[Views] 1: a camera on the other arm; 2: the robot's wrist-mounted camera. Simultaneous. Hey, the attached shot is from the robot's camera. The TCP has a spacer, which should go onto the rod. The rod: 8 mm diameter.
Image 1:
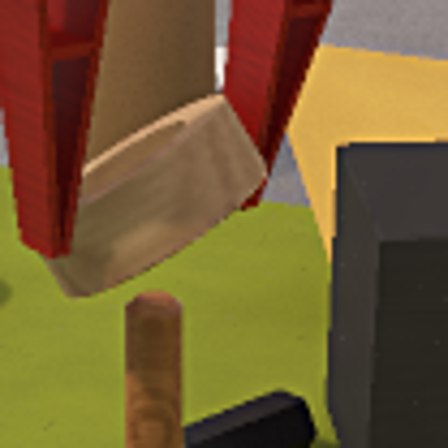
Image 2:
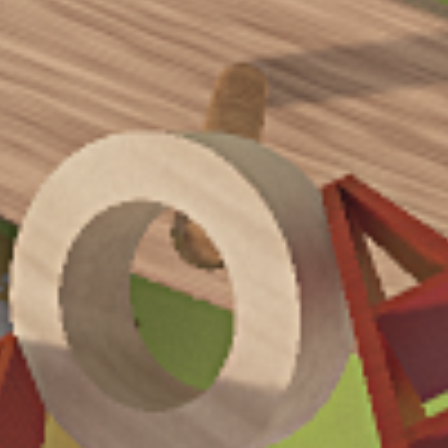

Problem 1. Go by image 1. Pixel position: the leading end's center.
(166, 232)
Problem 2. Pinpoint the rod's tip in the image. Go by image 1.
(154, 297)
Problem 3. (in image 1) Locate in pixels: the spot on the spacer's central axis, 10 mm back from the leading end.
(126, 168)
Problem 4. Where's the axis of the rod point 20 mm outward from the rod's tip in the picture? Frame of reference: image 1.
(155, 154)
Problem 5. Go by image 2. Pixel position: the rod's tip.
(208, 240)
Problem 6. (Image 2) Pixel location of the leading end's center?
(210, 294)
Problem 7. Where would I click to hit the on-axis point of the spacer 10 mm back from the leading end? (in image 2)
(150, 305)
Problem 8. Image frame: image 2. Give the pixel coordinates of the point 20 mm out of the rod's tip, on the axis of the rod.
(188, 325)
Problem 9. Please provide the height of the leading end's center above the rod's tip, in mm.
9.7 mm
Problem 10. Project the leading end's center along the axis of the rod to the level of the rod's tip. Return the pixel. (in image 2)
(218, 255)
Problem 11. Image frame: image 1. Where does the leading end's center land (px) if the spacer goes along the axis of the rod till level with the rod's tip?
(165, 301)
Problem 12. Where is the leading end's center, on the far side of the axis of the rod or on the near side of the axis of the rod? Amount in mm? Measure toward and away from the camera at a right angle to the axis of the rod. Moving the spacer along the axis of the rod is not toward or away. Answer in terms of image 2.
far side, 1.4 mm
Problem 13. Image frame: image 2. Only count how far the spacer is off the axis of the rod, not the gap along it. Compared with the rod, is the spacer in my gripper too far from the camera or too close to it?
It's too far from the camera.
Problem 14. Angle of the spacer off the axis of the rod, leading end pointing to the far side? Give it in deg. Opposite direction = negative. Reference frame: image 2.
11
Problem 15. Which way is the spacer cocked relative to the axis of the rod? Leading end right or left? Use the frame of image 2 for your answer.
right
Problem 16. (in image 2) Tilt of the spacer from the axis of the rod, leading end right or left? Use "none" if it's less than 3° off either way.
right
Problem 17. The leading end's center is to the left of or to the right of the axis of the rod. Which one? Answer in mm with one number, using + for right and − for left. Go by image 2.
1.4
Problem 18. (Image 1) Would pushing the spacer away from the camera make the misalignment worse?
No
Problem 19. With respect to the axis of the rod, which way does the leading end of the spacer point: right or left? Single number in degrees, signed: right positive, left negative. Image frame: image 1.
32
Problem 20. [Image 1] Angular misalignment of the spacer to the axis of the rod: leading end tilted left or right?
right
